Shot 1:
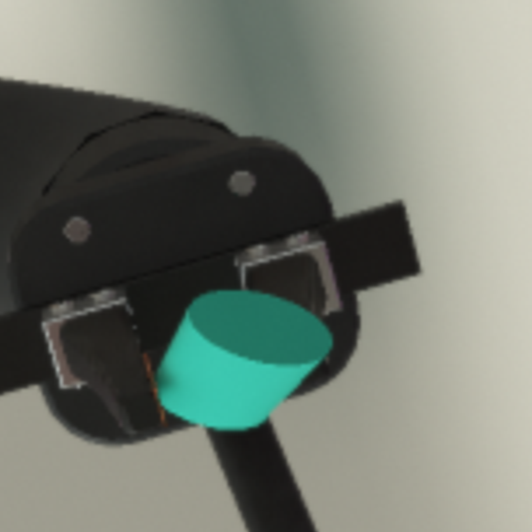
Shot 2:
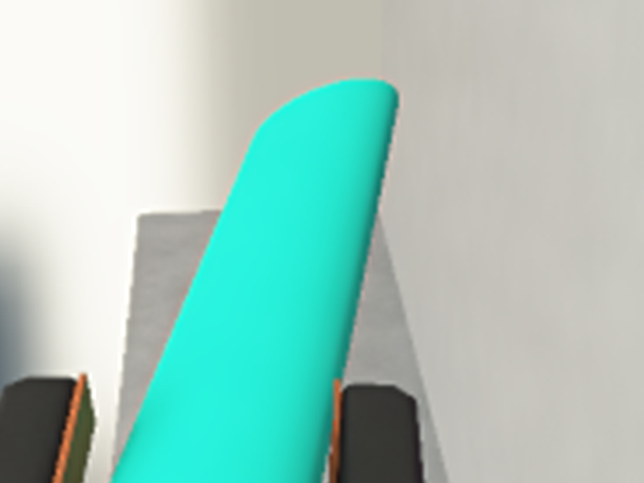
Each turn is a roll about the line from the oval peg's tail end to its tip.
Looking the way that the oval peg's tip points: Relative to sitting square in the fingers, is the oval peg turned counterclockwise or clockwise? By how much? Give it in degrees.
Counterclockwise, 30°
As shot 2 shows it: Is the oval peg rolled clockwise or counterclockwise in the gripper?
Counterclockwise
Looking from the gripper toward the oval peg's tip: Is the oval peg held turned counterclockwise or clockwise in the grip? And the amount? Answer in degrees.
Counterclockwise, 30°
